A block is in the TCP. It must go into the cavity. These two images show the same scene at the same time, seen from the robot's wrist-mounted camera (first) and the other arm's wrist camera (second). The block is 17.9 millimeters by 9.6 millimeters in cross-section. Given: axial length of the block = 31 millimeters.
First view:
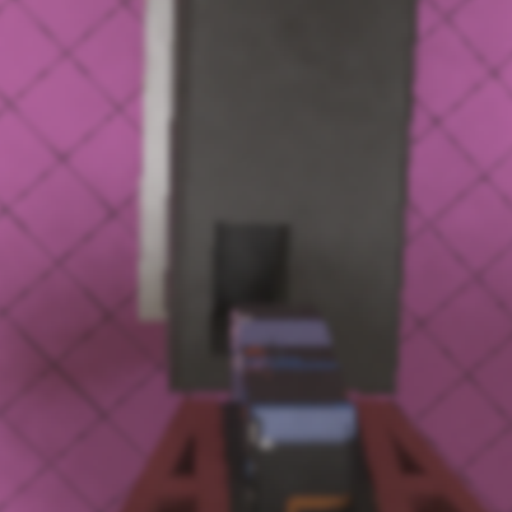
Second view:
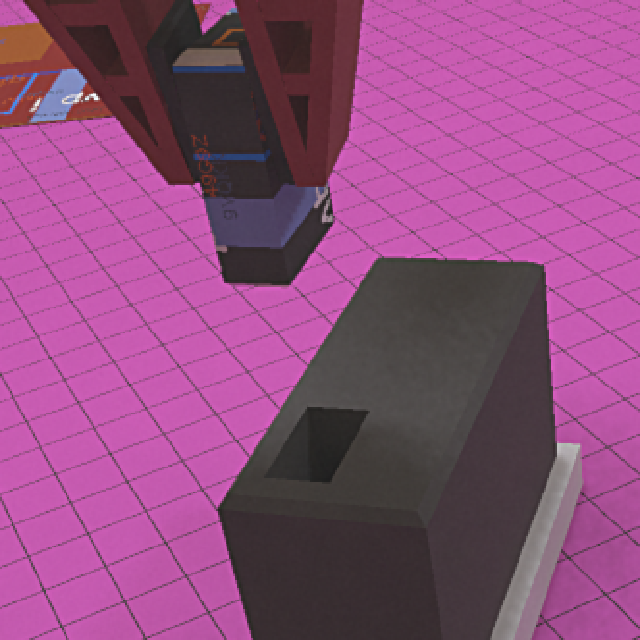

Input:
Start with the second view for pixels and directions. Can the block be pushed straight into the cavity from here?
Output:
Yes. It's lined up and straight, so slide it straight in.
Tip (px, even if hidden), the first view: (271,377)
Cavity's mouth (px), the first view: (249,289)
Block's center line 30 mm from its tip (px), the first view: (299,498)
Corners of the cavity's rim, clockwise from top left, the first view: (213,222), (291,223), (285,356), (209,355)
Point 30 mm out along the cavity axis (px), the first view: (269,372)
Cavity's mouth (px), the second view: (318,443)
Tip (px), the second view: (281,257)
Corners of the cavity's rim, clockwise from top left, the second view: (307,406), (370,410), (329,483), (263,477)
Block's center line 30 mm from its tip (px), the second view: (237,37)
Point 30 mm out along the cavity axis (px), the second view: (282,264)
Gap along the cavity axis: 31 mm
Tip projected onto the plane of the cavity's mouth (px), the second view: (319,443)
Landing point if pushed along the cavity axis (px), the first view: (251,290)

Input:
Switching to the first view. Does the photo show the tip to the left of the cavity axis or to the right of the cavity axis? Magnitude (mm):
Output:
0 mm

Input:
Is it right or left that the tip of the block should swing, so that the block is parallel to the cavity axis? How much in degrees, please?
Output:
0 degrees

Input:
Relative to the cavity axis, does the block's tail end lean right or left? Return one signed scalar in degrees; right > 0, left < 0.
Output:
0

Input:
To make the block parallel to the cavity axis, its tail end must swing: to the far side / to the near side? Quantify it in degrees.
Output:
0 degrees
